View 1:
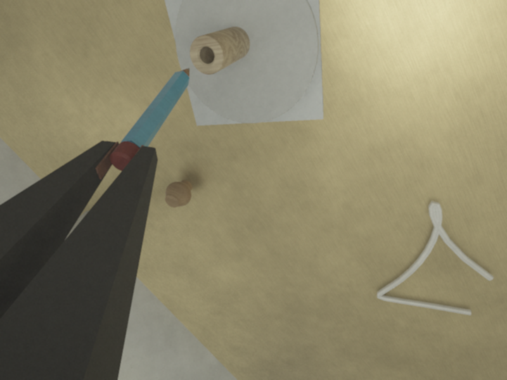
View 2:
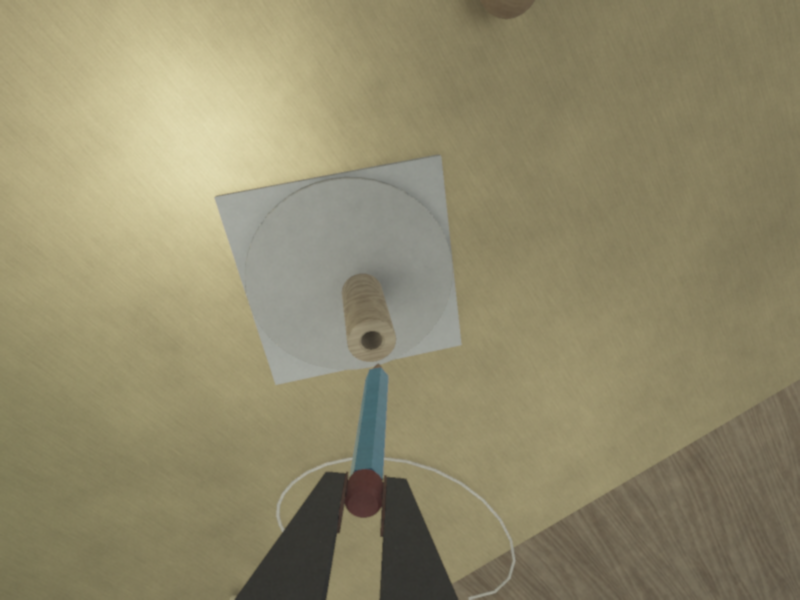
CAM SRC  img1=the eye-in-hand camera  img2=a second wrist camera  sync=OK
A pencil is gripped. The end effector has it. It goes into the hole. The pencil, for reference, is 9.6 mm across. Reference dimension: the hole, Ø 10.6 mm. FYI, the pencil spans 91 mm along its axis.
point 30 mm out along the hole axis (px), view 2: [379, 377]
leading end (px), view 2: [378, 364]
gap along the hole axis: 25 mm
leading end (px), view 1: [188, 68]
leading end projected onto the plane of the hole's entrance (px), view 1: [206, 60]
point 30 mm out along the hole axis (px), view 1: [184, 64]
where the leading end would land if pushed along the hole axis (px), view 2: [372, 335]
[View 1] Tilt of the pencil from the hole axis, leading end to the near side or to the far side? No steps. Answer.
far side
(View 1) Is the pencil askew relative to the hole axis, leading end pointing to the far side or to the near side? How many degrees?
far side, 4°
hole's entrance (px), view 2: [371, 341]
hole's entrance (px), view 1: [206, 55]
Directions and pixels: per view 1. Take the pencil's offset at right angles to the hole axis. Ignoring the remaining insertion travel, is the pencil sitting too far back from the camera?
Yes.
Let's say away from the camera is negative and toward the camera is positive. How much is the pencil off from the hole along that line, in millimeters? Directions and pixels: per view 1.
-2 mm
